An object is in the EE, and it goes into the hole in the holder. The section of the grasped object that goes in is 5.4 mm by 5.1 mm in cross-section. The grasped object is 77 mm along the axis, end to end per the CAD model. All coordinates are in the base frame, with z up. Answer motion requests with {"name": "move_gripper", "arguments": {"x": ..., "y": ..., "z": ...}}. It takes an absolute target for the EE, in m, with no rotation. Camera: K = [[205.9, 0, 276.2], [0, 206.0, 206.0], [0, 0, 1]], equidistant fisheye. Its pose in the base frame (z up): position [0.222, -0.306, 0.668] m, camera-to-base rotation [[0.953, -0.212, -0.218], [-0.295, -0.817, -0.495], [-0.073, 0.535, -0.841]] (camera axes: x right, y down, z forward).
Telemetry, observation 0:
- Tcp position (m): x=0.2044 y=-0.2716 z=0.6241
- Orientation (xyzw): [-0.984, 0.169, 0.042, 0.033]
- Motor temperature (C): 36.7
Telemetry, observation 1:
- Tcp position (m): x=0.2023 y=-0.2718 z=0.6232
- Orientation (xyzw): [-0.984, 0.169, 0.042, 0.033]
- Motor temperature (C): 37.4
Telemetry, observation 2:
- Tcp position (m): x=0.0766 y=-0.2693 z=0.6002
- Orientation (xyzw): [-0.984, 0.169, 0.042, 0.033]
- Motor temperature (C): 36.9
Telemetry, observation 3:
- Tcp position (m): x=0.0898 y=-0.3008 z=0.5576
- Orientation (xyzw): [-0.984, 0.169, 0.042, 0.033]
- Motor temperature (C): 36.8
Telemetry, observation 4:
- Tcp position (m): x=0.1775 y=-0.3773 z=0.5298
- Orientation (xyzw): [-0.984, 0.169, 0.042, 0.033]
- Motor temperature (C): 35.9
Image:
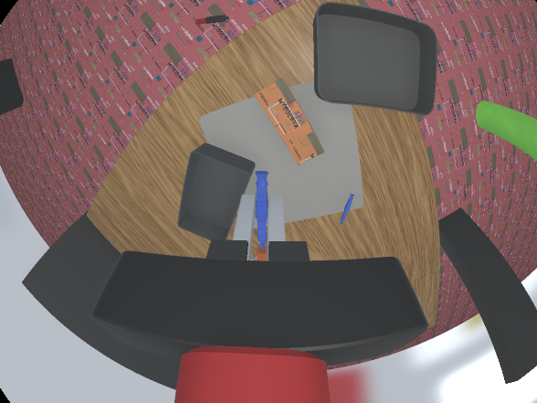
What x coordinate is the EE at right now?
0.1775 m

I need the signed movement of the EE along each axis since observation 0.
x=-0.0269 y=-0.1057 z=-0.0943
